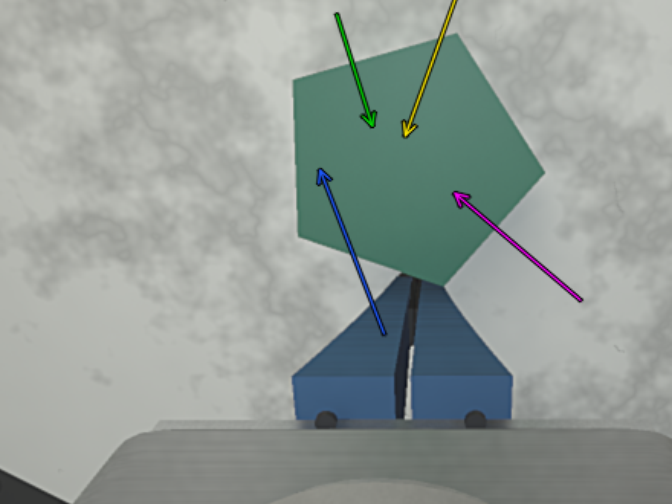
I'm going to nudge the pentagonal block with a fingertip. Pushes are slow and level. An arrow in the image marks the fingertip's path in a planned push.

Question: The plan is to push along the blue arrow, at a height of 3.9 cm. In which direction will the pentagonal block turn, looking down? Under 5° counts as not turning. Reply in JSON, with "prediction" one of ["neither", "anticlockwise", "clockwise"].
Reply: {"prediction": "clockwise"}
